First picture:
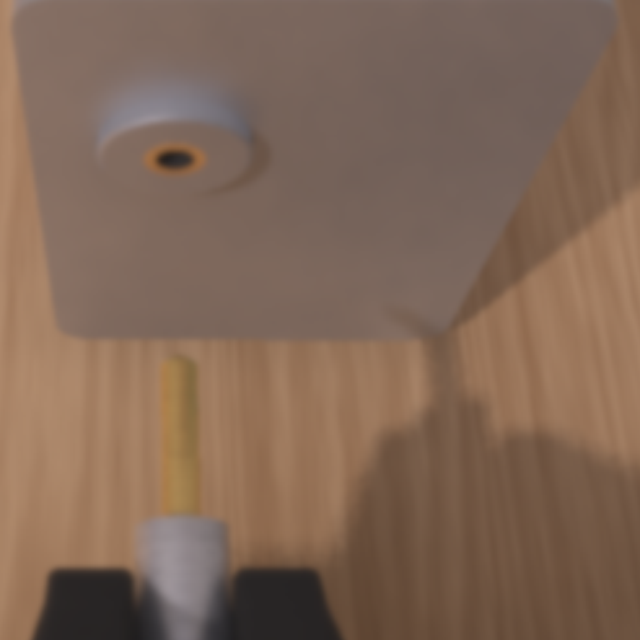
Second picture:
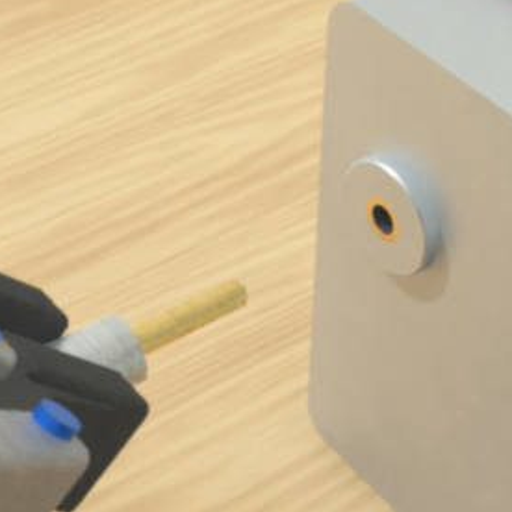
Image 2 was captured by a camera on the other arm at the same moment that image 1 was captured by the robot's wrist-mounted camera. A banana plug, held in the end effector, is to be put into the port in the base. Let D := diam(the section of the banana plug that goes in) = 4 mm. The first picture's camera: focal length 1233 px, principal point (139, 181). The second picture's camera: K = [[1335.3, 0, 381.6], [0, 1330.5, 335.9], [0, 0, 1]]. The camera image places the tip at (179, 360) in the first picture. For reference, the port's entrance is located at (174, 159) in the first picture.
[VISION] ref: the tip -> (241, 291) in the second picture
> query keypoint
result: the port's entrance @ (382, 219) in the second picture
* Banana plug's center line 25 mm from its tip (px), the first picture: (183, 600)
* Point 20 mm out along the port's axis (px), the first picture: (176, 316)
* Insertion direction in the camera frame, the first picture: [0.00, -0.87, 0.49]
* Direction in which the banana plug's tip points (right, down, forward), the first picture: [0.00, -0.87, 0.49]
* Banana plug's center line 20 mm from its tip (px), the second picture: (113, 354)
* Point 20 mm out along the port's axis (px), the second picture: (271, 274)
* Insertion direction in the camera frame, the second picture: [0.76, -0.42, 0.50]
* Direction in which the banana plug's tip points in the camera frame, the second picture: [0.76, -0.42, 0.50]
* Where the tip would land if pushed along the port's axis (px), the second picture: (383, 220)
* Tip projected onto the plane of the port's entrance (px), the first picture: (176, 159)
